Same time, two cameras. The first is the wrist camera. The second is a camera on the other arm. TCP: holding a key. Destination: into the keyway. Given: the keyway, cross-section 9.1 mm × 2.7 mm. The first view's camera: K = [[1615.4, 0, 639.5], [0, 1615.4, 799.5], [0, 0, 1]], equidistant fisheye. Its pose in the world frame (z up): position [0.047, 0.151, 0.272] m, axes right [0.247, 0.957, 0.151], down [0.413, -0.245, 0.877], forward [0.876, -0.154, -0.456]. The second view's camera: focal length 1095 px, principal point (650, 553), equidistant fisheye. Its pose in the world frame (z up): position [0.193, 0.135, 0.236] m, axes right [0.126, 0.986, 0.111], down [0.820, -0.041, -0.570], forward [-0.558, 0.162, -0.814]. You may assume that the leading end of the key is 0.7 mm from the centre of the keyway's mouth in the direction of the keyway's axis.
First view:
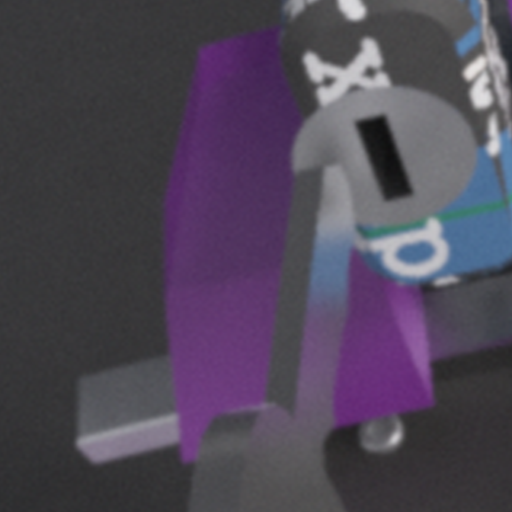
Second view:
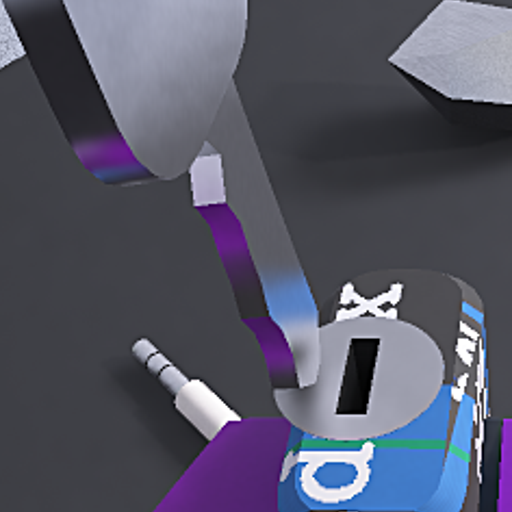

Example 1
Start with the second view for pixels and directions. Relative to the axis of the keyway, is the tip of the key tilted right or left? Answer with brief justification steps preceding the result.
Tip at (304, 372)
30 mm back along its center line: (189, 88)
If it were straight, that would be at (243, 64)
The difference has a component of 56.2 px left
At about 14.81 px/mm, that's 56.2 / 14.81 = 3.8 mm
Its back end leans asin(3.8 / 30) = 7° that way, so its tip points right
=> right
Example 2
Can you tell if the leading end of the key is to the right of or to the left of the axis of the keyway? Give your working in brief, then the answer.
Tip at (304, 372), keyway at (358, 375)
Gap along the axis ≈ 0.7 mm
Pushed straight in, it lands at (306, 377)
Its miss has a component of 51.7 px left
Scale that way ≈ 11.59 px/mm
Offset = 51.7 / 11.59 = 4.5 mm
=> left
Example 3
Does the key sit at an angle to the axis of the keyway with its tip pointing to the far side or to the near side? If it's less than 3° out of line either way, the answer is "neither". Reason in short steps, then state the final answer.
If it were straight, the key would be seen about 46° from end-on
It's seen about 44° from end-on
Its back end leans 46 - 44 = 2° to the near side, so its tip points to the far side
=> neither
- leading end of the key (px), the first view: (330, 178)
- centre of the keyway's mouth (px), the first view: (384, 158)
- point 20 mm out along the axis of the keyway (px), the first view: (388, 332)
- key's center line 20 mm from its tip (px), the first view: (306, 373)
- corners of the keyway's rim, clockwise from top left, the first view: (352, 120), (385, 112), (415, 194), (384, 202)
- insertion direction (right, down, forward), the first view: [-0.11, -0.88, 0.46]
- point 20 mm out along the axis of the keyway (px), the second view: (327, 185)
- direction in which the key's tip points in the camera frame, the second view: [0.03, 0.51, 0.86]
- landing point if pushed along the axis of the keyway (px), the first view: (330, 173)
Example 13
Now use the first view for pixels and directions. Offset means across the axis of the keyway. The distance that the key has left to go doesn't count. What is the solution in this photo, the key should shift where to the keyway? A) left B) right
B
